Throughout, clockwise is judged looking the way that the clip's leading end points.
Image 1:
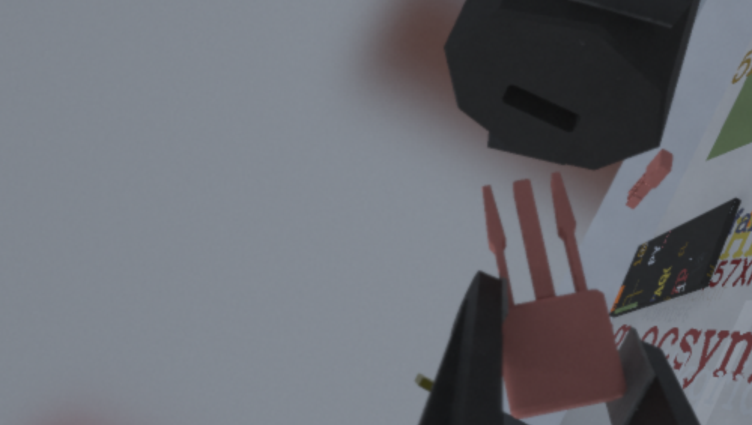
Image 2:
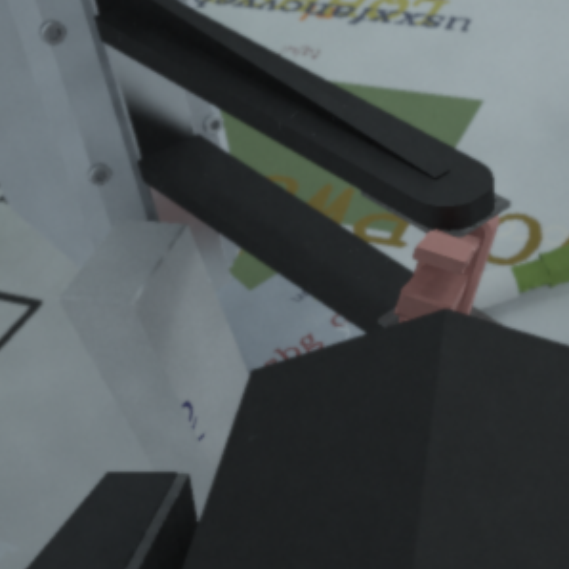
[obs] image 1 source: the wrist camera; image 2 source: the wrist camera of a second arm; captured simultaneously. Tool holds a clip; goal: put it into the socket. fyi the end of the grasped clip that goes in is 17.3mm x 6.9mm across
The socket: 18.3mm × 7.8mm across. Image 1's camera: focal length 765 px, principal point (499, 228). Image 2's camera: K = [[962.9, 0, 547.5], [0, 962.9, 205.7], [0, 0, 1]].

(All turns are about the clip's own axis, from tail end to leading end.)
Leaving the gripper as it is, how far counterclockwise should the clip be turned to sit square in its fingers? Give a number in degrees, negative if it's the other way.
-18
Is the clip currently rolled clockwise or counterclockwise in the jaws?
counterclockwise
